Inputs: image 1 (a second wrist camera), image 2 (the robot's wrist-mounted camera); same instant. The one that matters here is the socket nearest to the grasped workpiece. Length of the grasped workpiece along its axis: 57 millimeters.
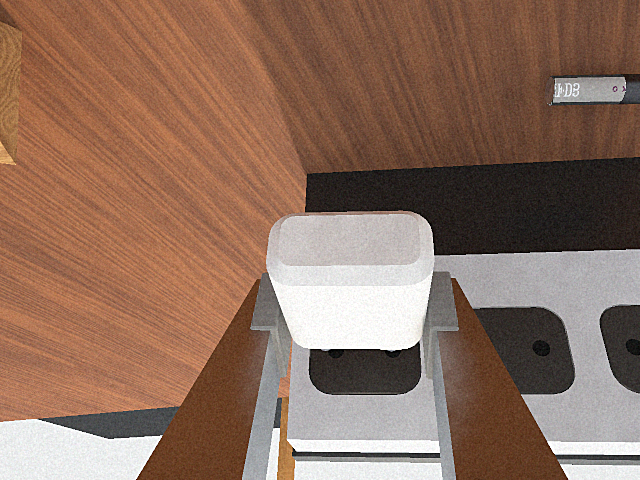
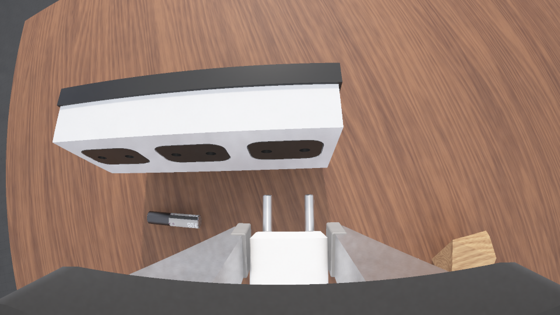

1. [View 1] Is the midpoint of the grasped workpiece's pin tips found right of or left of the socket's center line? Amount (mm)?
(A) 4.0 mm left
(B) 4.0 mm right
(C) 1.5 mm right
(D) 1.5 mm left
D
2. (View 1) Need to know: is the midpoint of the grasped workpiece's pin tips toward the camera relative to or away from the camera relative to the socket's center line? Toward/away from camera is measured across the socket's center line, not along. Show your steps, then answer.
View 1: tip at (358, 344), socket at (364, 350)
View 2: tip at (288, 195), socket at (285, 150)
Let g be the gap along the axis, d the offset away from view 1's camera, and s the offset to the right in view 1
s ≈ -1.5 mm
In view 1 it looks 1.8 mm out along the axis: 0.34 g + 0.94 d + 0.01 s = 1.8
In view 2 it looks 20.2 mm out along the axis: 0.95 g + 0.31 d + 0.04 s = 20.2
Solving: g = 23.5 mm, d = -6.6 mm
=> toward
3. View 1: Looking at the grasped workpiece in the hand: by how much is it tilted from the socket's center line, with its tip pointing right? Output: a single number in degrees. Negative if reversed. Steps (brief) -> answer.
Tip at (358, 344)
50 mm back along its center line: (350, 256)
If it were straight, that would be at (345, 261)
The difference has a component of 5.2 px right
At about 4.71 px/mm, that's 5.2 / 4.71 = 1.1 mm
Its tail end leans asin(1.1 / 50) = 1° that way, so its tip points left
=> -1
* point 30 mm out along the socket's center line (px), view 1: (359, 314)
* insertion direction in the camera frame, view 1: [0.12, 0.52, 0.85]
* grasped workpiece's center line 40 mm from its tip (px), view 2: (288, 282)
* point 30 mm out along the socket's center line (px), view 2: (287, 211)
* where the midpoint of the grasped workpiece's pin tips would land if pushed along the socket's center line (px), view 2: (286, 146)
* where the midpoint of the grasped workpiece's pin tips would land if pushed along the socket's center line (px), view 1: (362, 369)
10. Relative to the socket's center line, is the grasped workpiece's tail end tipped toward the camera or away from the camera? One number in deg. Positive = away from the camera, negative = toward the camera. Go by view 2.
1
